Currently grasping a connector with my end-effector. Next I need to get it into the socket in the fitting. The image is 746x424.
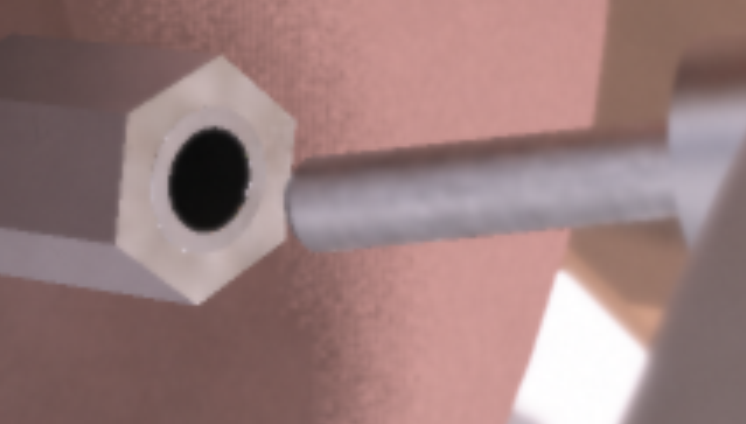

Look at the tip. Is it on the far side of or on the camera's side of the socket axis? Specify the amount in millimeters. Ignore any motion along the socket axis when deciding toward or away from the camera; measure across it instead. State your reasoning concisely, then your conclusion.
Tip at (301, 206), socket at (209, 179)
Gap along the axis ≈ 8.1 mm
Pushed straight in, it lands at (157, 187)
Its miss has a component of 50.0 px towards the camera
Scale that way ≈ 17.86 px/mm
Offset = 50.0 / 17.86 = 2.8 mm
Answer: Camera's side, 2.8 mm
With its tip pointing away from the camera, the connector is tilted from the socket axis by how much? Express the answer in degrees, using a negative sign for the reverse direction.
-14
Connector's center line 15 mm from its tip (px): (645, 170)
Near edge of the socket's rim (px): (168, 174)
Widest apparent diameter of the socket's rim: 107 px
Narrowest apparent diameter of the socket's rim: 81 px
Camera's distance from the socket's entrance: 11.3 cm
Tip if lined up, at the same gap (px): (351, 198)
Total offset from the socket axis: 2.9 mm
